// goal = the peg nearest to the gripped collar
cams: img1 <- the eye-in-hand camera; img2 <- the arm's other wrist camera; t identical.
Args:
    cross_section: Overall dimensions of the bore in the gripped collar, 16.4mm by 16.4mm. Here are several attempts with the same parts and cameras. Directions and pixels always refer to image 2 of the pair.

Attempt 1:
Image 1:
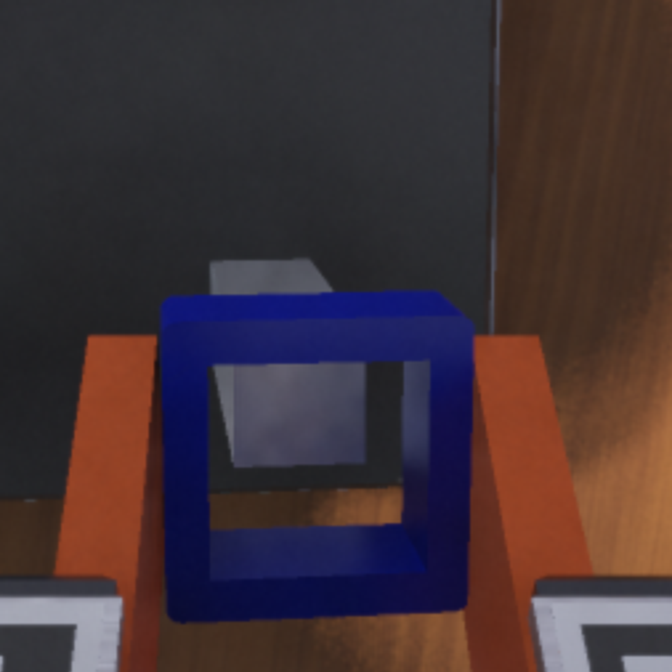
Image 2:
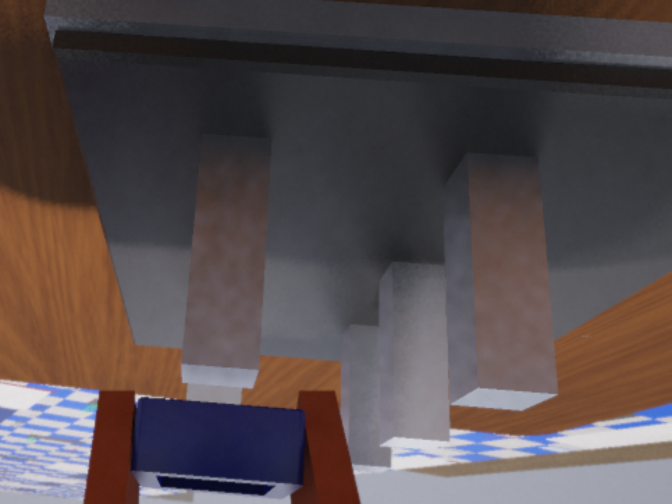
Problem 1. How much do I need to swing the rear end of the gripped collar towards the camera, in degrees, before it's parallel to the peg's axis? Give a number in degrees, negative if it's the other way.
0
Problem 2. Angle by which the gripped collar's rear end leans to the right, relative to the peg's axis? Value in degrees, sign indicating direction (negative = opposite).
0
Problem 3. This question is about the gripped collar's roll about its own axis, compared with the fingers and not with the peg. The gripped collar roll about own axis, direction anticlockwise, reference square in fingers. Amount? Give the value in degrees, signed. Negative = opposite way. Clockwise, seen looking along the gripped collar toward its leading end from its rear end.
0
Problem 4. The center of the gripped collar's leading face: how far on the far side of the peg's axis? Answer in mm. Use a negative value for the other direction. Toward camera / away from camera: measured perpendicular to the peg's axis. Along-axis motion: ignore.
-0.6
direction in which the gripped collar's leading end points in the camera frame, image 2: [0.08, -0.95, 0.31]

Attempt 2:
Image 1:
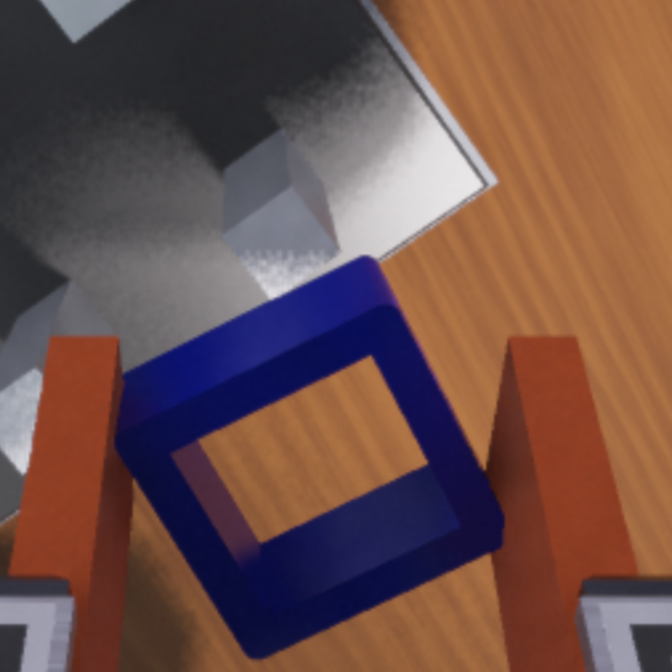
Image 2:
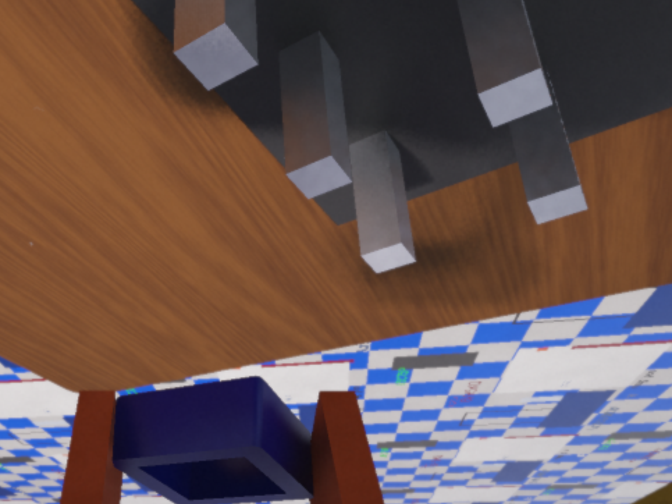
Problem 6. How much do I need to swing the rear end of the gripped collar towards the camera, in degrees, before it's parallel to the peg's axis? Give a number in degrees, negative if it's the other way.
-4
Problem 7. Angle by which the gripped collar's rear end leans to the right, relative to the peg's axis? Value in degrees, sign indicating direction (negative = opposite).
-3
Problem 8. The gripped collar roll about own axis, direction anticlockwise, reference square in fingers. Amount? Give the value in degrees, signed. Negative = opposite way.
+27
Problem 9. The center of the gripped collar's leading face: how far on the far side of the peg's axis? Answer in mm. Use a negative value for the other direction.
+4.9
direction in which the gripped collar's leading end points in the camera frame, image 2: [0.08, -0.87, 0.49]

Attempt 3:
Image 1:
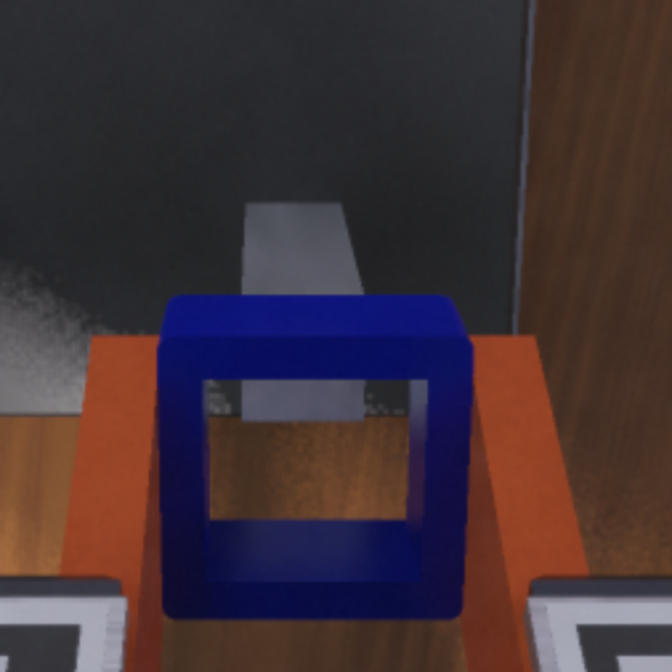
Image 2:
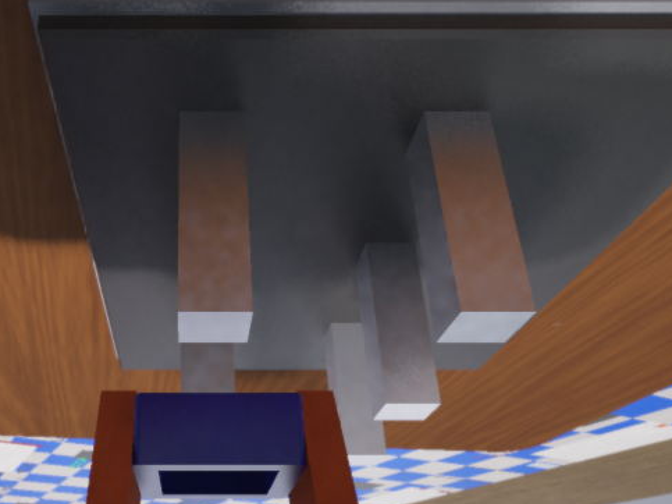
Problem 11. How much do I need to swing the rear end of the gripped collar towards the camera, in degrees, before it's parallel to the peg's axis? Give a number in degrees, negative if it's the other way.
0
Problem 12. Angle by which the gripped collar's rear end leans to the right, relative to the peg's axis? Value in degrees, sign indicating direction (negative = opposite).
0
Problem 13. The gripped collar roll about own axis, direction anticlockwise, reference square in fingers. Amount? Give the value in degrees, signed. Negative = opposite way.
0
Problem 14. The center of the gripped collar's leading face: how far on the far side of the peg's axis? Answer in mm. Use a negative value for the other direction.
0.0
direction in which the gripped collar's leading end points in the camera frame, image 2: [0.00, -0.91, 0.41]

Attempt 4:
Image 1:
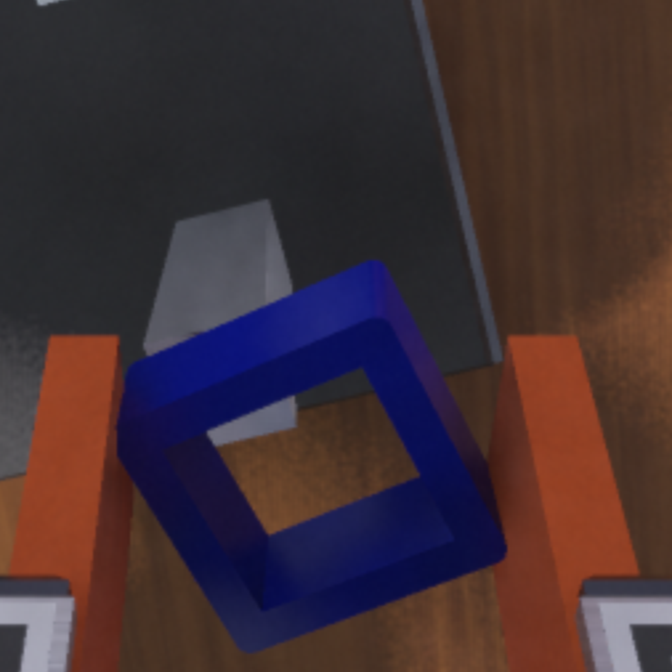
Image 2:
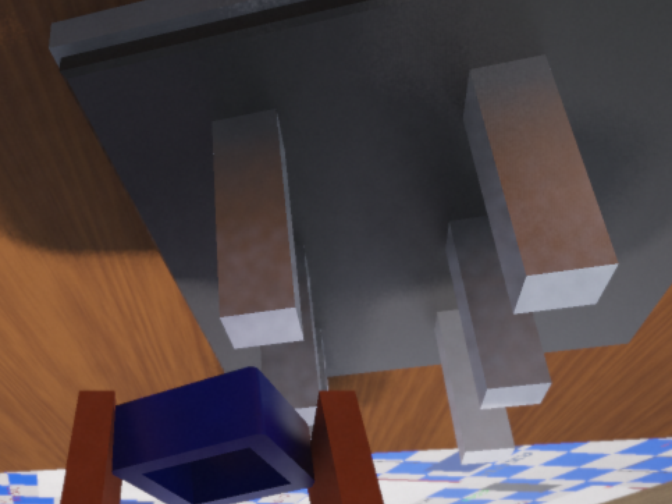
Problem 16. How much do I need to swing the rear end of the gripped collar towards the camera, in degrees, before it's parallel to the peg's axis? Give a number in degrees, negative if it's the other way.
-6
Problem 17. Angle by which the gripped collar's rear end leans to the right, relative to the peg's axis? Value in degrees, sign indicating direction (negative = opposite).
+3
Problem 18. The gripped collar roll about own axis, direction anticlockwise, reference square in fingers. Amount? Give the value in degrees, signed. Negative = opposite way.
+27
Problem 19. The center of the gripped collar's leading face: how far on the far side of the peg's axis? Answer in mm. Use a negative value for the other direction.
+1.8
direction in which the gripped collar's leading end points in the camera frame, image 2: [-0.06, -0.84, 0.54]
